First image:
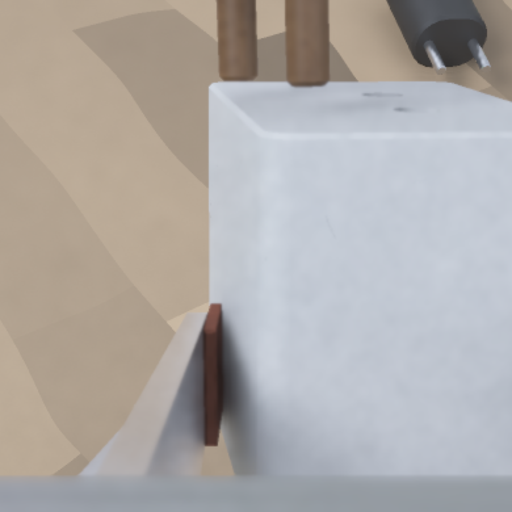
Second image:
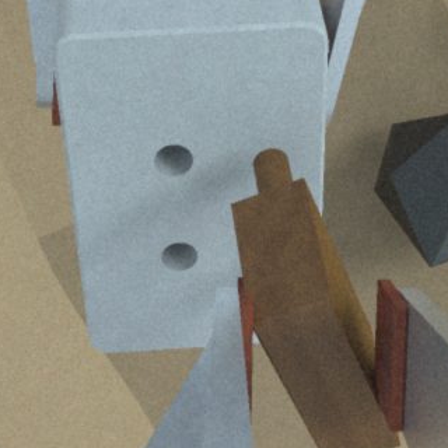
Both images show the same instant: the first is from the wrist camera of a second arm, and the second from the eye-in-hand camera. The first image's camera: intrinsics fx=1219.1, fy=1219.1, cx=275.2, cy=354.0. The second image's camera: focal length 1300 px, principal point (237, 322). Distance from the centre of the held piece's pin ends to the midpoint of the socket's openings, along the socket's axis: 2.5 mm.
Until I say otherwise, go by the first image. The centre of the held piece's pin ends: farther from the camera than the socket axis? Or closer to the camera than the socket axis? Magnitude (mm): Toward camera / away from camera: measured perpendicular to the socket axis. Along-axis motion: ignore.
closer, 5.0 mm
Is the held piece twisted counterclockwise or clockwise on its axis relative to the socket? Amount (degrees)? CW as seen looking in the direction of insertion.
counterclockwise, 20 degrees
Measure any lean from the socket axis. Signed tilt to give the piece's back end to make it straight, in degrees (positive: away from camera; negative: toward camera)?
-2°
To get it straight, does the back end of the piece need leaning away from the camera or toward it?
Toward the camera
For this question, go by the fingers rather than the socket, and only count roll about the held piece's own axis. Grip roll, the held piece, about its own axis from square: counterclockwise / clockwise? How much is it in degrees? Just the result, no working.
counterclockwise, 22 degrees
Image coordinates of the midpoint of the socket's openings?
(398, 102)
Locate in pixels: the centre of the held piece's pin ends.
(271, 83)
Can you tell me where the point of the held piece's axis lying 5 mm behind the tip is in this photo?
(270, 40)
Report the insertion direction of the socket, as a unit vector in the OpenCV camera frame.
[-0.01, 0.95, 0.30]
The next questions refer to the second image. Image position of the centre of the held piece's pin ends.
(290, 204)
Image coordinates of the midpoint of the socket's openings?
(176, 210)
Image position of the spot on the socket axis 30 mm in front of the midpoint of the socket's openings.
(186, 354)
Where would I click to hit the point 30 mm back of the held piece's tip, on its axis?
(322, 355)
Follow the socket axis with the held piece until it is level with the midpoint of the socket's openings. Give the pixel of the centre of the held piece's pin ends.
(288, 193)
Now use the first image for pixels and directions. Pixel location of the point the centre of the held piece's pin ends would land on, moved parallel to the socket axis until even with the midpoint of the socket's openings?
(271, 104)
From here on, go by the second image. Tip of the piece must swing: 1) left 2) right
2
